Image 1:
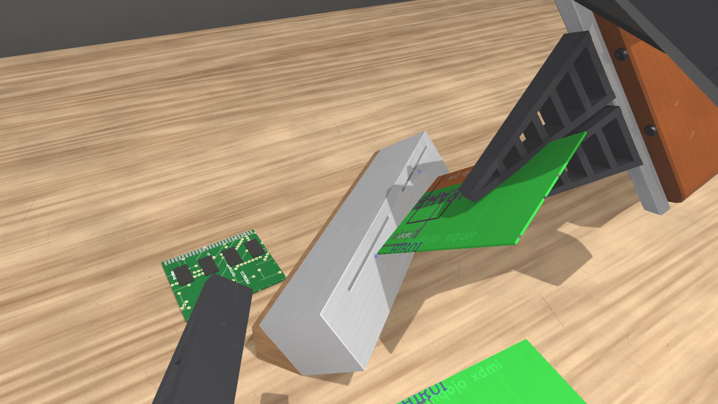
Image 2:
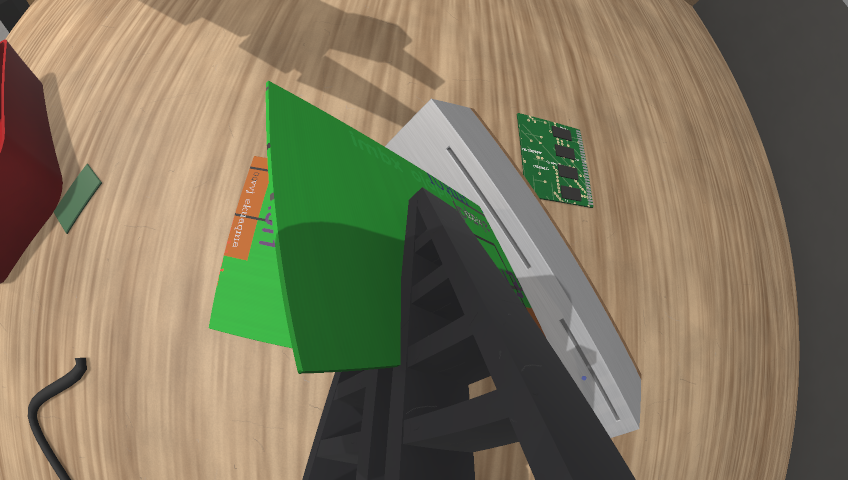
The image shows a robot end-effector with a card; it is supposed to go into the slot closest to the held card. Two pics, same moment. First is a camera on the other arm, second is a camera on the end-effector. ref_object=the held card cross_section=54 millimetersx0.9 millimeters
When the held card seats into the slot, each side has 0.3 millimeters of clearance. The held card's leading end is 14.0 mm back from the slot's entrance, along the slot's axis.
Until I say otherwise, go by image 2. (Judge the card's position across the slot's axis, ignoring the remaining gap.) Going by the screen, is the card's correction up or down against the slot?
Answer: The correction is up on the screen.
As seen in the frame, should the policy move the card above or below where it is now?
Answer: Above
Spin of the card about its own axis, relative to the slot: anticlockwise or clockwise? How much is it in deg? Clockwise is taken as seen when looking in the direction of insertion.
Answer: Anticlockwise, 3°
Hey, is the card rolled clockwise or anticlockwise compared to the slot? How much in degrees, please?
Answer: Anticlockwise, 3°
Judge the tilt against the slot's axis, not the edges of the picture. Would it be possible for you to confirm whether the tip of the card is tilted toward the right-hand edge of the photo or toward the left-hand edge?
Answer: It is tilted toward the right-hand edge.
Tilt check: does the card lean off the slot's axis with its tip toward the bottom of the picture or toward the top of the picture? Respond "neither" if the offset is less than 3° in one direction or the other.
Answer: Down
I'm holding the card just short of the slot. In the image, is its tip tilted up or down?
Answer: Down
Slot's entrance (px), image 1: (371, 249)
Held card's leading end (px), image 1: (409, 213)
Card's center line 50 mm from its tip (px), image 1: (478, 199)
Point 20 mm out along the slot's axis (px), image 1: (406, 240)
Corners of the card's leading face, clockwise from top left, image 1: (436, 178), (437, 179), (379, 252), (378, 251)
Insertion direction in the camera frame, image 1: [-0.77, 0.27, 0.58]
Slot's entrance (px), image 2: (488, 206)
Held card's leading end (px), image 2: (511, 269)
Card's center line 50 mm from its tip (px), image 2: (422, 235)
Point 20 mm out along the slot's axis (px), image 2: (466, 216)
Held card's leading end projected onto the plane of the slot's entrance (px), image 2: (523, 258)
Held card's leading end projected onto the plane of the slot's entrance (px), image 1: (386, 220)
